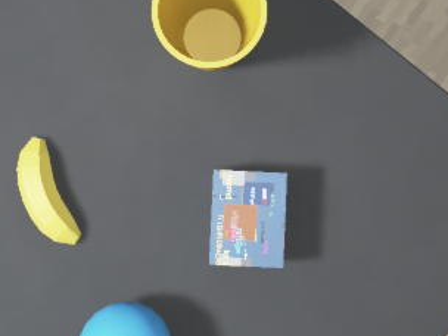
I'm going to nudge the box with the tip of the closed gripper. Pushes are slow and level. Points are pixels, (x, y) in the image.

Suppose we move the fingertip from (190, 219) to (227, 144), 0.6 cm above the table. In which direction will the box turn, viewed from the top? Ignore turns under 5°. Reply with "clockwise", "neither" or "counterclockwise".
clockwise
